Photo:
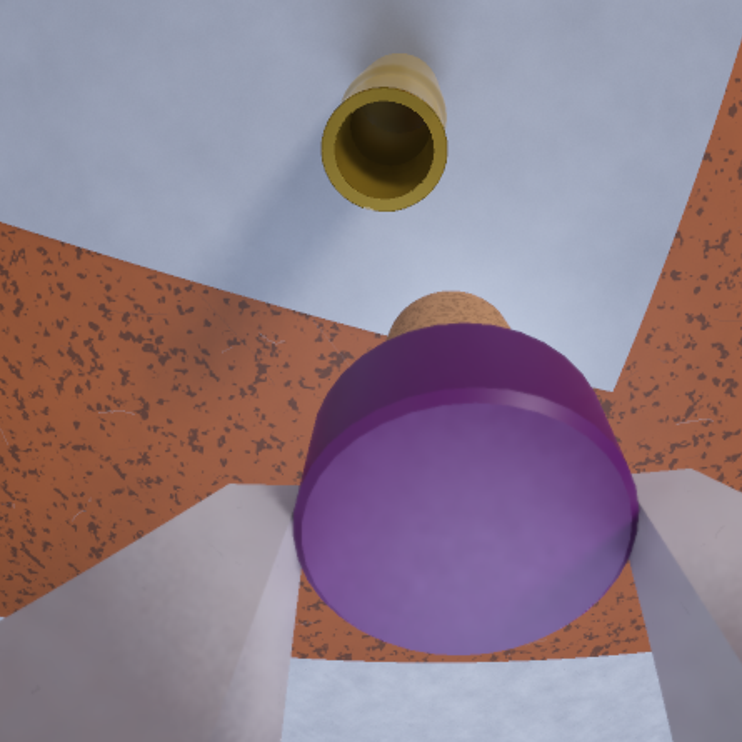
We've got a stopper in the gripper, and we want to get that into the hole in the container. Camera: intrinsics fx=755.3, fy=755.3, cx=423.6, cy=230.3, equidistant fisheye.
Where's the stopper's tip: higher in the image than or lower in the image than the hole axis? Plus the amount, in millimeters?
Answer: Lower, 16.5 mm

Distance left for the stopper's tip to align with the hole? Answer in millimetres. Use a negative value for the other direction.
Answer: 13.0

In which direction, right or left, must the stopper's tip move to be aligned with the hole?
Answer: Left
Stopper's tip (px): [449, 350]
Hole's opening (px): [384, 150]
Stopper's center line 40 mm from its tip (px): [465, 511]
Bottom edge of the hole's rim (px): [384, 199]
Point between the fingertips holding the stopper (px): [462, 497]
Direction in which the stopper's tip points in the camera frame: [-0.01, -0.27, 0.96]

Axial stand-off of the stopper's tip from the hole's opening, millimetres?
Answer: Hard to tell from nearly end-on: about 75 to 95 mm. A side view would help.
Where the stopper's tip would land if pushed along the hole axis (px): [436, 215]
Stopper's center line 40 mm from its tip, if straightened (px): [465, 511]
